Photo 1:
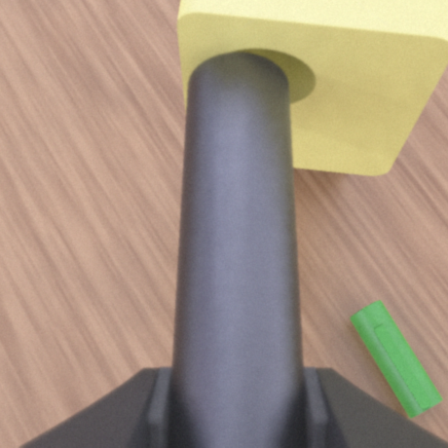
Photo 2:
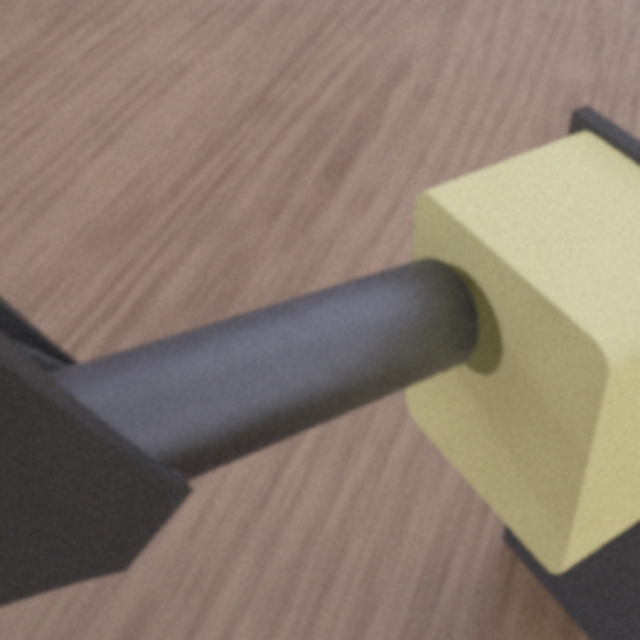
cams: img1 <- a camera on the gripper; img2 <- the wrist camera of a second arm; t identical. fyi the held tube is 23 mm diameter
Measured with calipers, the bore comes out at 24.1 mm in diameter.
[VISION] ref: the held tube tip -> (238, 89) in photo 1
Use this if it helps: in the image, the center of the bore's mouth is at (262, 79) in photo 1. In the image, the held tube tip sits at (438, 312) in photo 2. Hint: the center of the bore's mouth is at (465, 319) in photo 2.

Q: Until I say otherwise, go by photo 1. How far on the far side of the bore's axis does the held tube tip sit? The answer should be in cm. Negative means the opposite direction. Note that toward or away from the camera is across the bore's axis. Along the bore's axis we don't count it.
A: 0.1

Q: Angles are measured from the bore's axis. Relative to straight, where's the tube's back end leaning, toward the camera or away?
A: It's leaning toward the camera.

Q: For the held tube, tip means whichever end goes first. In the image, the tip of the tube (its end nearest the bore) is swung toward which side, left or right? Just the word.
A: left

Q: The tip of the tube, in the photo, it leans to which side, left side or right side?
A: left
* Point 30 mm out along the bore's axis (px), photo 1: (248, 202)
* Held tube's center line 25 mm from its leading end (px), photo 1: (238, 179)
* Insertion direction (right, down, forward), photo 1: [0.11, -0.93, 0.35]
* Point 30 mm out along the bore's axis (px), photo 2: (335, 380)
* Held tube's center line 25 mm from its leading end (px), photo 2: (340, 348)
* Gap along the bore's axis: 0.3 cm
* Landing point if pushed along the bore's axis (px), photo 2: (449, 307)
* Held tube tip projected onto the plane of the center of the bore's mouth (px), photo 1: (239, 78)

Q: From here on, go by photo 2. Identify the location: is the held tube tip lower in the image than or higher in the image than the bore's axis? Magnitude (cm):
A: 0.4 cm higher

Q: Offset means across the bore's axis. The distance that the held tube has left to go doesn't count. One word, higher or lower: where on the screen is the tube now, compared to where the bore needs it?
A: higher
